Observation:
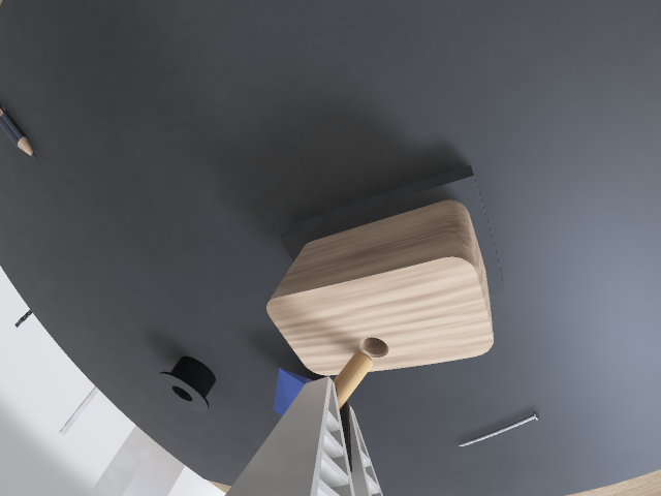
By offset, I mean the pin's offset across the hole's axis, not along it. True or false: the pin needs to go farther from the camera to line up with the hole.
False
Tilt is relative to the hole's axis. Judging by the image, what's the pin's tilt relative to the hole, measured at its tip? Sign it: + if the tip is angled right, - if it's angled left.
19°
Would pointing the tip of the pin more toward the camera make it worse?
Yes
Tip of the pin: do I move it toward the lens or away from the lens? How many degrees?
Away from the lens, 16°
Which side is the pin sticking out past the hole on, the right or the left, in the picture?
left
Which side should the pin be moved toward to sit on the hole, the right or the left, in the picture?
right
